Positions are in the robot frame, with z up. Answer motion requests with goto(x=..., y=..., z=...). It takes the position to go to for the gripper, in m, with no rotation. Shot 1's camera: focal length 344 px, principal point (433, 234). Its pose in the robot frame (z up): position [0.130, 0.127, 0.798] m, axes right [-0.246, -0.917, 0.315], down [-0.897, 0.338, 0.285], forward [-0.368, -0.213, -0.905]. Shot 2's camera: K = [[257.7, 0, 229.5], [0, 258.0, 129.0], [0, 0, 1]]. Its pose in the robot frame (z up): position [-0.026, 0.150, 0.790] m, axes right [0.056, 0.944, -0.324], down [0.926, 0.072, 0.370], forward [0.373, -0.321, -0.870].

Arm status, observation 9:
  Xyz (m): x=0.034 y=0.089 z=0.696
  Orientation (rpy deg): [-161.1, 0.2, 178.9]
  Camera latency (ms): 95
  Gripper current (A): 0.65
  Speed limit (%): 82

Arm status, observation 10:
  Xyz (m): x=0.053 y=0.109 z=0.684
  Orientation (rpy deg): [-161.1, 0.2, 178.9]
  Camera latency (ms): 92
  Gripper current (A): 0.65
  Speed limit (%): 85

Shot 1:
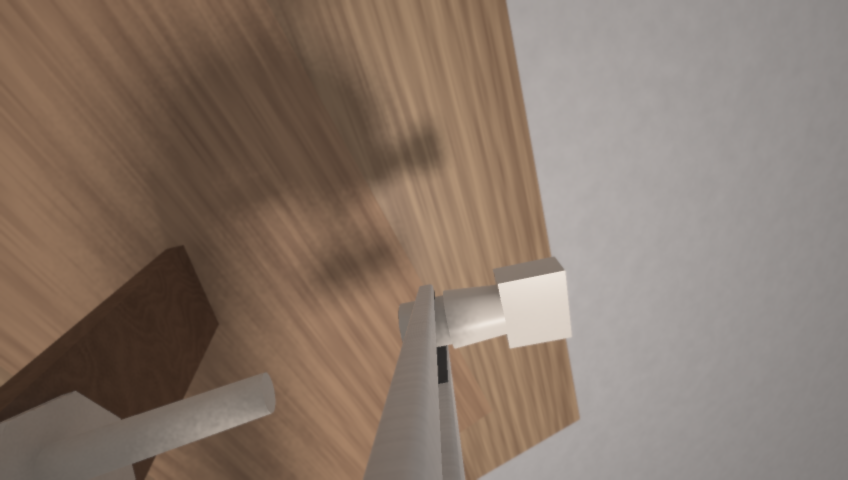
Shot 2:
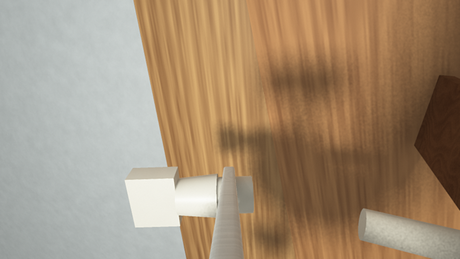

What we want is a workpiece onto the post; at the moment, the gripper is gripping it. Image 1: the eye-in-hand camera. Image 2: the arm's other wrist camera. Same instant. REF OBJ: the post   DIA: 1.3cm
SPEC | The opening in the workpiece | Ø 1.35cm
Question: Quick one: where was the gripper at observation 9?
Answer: x=0.034 y=0.089 z=0.696
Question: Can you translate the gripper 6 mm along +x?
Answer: goto(x=0.059, y=0.109, z=0.684)
